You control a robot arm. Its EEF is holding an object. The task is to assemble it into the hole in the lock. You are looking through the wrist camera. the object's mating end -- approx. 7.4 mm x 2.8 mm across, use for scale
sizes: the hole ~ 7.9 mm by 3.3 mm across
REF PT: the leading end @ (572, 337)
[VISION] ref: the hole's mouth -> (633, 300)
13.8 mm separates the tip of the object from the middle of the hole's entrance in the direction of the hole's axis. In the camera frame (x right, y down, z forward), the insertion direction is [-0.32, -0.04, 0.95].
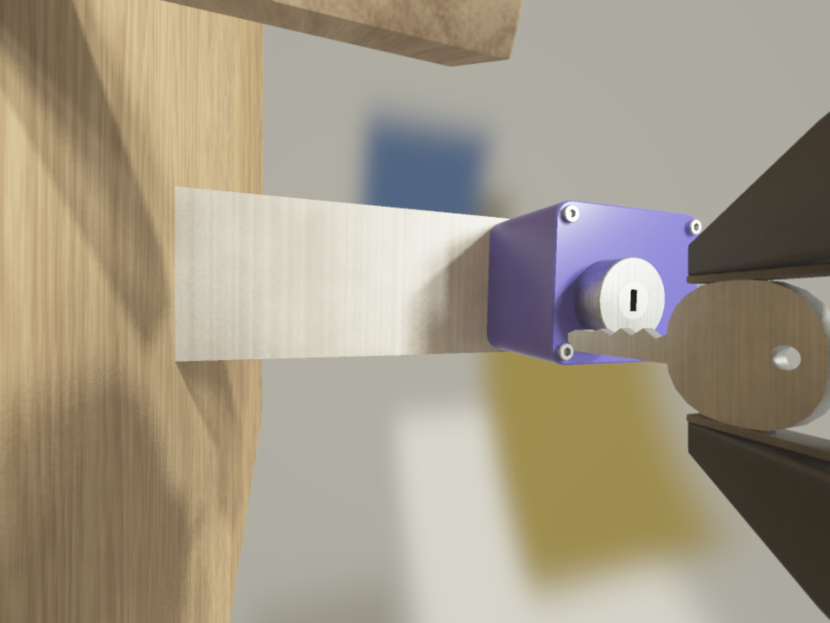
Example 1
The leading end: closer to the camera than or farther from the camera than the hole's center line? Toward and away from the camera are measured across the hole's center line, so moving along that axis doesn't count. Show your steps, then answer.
Leading end at (572, 337), hole at (633, 300)
Gap along the axis ≈ 13.8 mm
Pushed straight in, it lands at (542, 332)
Its miss has a component of 88.1 px closer to the camera
Scale that way ≈ 2.36 px/mm
Offset = 88.1 / 2.36 = 37.3 mm
So: Closer
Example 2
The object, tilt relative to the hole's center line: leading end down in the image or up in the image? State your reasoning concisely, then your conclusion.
Leading end at (572, 337)
50 mm back along its center line: (777, 355)
If it were straight, that would be at (781, 368)
The difference has a component of 12.8 px up in the image
At about 5.95 px/mm, that's 12.8 / 5.95 = 2.2 mm
Its back end leans asin(2.2 / 50) = 3° that way, so its leading end points down in the image
So: Down
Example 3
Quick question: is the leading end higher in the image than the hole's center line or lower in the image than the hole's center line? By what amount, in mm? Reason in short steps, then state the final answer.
Leading end at (572, 337), hole at (633, 300)
Gap along the axis ≈ 13.8 mm
Pushed straight in, it lands at (542, 332)
Its miss has a component of 38.6 px down in the image
Scale that way ≈ 2.95 px/mm
Offset = 38.6 / 2.95 = 13.1 mm
So: Lower, 13.1 mm
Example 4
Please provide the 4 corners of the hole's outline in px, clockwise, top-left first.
(630, 289), (637, 289), (636, 311), (629, 311)
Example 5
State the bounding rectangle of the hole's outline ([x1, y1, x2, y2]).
[629, 289, 637, 311]
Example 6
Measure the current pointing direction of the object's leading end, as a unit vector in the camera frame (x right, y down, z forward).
[-0.30, 0.00, 0.95]
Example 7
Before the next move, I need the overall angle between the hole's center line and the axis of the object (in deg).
3°
